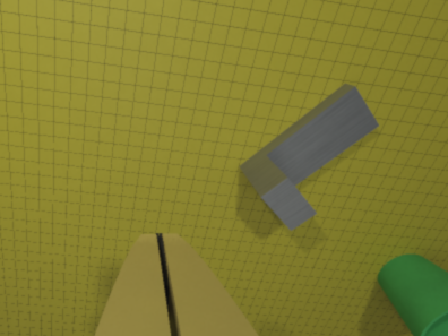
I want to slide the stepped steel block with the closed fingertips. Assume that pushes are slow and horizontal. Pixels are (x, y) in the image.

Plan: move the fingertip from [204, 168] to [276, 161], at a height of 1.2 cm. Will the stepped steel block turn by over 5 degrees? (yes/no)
yes
